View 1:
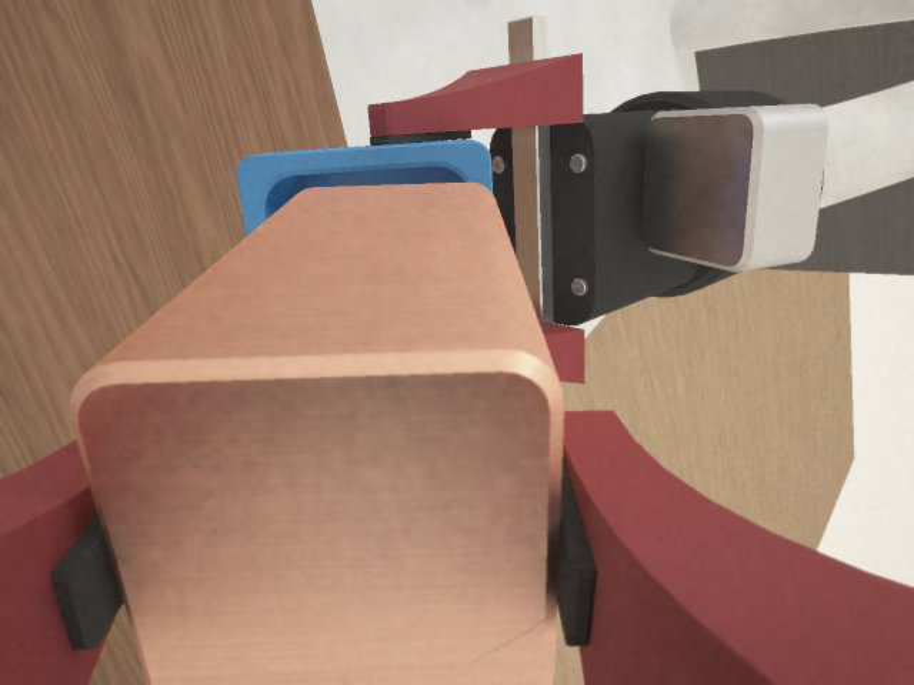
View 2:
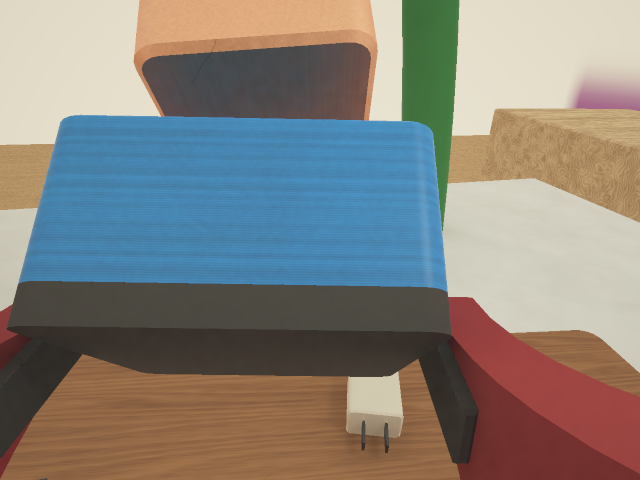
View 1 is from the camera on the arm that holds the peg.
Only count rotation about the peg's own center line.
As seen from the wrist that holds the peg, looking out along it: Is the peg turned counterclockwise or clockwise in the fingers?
counterclockwise

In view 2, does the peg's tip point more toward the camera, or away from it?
toward

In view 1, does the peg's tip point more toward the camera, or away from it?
away

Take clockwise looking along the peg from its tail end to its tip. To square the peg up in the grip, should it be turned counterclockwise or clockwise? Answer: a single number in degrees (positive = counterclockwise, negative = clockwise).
-2
